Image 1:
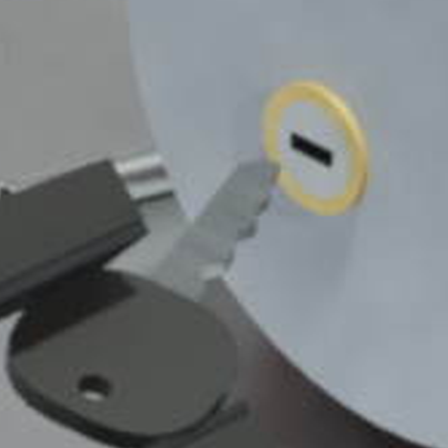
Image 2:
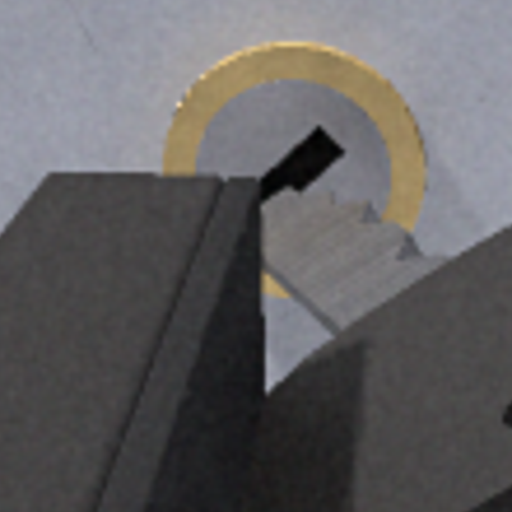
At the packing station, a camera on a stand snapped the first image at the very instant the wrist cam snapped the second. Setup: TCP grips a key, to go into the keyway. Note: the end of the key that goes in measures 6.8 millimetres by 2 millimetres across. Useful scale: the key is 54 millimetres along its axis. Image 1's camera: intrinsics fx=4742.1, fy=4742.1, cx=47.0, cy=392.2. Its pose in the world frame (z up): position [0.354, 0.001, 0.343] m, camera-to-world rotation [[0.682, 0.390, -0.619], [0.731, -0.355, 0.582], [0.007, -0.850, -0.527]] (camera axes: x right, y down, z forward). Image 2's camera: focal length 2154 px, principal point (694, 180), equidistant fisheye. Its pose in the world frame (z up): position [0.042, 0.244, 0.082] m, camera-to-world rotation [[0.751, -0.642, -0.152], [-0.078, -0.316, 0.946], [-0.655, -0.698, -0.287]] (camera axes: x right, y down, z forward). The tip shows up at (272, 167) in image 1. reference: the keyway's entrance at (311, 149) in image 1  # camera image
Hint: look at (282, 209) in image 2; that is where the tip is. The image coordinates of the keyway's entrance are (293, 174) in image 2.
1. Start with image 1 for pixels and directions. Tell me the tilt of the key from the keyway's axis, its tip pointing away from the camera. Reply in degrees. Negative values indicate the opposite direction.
11

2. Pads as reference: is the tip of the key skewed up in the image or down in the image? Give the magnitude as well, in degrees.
up, 19°

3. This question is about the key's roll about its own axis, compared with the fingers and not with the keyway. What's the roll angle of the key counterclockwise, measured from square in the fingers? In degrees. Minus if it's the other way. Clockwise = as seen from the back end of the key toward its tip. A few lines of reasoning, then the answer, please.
Across its tip, its midline runs from (265, 164) to (280, 171)
Square in the fingers, that would run from (267, 161) to (278, 174)
So it's rolled about 30° counterclockwise
Final answer: 30

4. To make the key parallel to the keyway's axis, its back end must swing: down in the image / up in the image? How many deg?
up, 18°

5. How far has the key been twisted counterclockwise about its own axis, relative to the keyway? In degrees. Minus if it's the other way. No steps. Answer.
-15
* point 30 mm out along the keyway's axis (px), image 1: (136, 231)
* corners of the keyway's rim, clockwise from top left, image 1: (291, 130), (333, 151), (332, 169), (290, 148)
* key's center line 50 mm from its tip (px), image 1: (89, 400)
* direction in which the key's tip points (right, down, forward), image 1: [0.45, -0.57, 0.69]
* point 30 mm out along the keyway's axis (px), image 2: (236, 358)
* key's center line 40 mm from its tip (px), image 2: (490, 371)
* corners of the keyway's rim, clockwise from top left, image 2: (239, 197), (319, 124), (347, 151), (266, 224)
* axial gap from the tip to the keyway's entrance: 6.8 mm
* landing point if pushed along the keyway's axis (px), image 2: (293, 174)
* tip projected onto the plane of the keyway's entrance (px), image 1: (311, 149)

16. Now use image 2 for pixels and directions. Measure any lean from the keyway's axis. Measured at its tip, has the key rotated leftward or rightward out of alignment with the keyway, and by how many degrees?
Leftward, 16°
